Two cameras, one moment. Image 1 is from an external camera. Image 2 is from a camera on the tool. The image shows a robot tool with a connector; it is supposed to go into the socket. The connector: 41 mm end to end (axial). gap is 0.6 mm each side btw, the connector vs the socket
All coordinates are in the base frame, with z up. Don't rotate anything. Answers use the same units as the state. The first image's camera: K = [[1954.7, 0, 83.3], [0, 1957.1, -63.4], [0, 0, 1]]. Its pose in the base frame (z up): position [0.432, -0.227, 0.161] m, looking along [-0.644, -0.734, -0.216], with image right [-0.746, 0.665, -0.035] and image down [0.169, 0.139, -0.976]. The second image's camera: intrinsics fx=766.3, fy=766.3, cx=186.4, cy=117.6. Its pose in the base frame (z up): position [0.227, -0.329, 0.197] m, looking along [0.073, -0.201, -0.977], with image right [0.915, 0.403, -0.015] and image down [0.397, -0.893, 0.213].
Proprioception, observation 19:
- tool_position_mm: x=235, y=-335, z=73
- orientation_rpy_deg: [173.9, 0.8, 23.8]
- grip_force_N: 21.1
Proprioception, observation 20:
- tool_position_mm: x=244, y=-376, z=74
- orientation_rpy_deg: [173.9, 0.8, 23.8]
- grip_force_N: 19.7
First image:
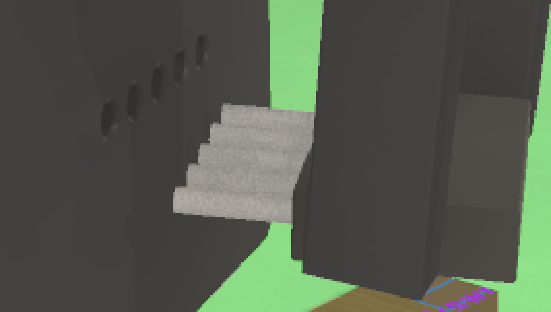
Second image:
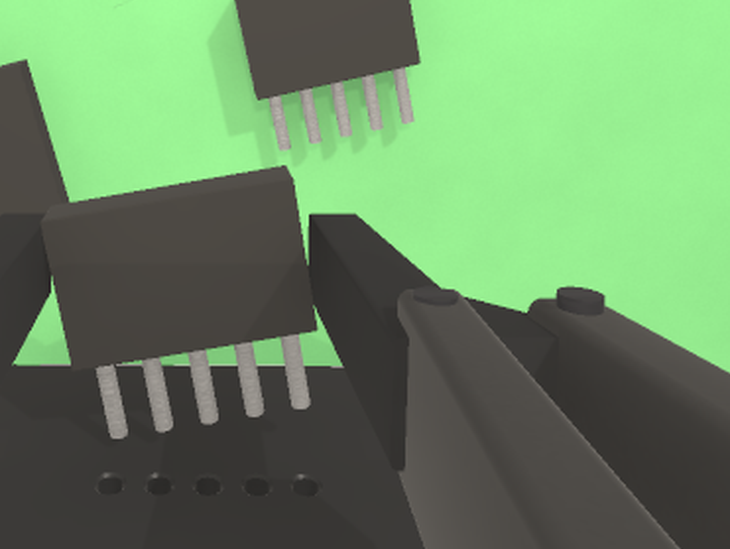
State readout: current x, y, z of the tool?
x=244, y=-376, z=74
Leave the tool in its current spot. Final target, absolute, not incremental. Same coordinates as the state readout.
x=244, y=-376, z=74
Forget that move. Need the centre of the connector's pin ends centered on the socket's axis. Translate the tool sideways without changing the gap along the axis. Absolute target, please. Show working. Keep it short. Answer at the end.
Now at x=244, y=-376, z=74
Move by x=0, y=0, z=9
x: 244 + 0 = 244
y: -376 + 0 = -376
z: 74 + 9 = 83
Answer: x=244, y=-376, z=83
